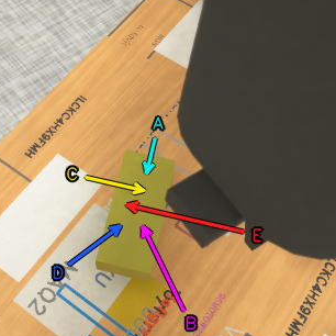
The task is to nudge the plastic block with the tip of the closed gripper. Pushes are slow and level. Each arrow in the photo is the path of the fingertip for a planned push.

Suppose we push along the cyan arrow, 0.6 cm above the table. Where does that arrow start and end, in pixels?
From (154, 138) to (146, 172)

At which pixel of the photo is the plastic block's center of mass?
(136, 213)

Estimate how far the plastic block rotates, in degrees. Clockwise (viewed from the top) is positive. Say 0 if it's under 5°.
0
